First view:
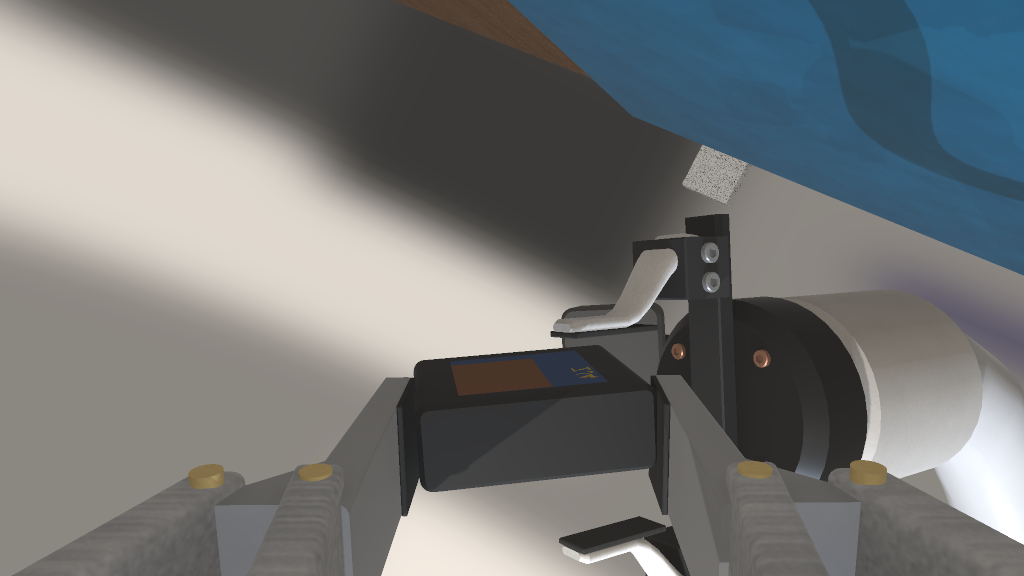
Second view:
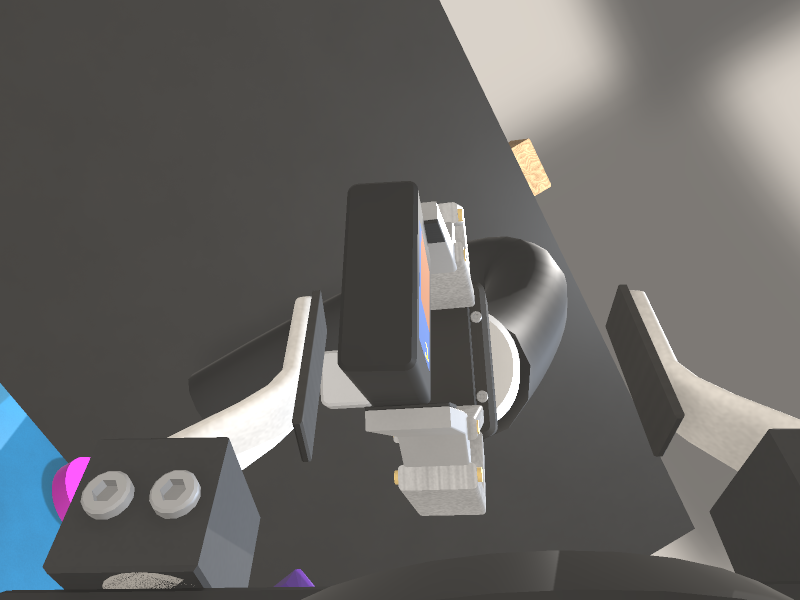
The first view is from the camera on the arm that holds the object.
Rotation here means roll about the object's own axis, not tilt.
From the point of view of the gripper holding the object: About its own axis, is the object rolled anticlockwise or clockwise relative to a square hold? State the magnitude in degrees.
3° anticlockwise

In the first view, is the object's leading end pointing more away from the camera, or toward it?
Away

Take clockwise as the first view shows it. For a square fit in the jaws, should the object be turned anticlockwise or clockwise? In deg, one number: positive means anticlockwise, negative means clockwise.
-3

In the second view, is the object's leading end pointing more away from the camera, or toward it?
Toward

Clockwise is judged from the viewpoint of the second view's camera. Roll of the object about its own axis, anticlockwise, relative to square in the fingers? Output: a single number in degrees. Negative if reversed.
-3

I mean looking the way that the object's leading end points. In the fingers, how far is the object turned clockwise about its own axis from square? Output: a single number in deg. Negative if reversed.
-3
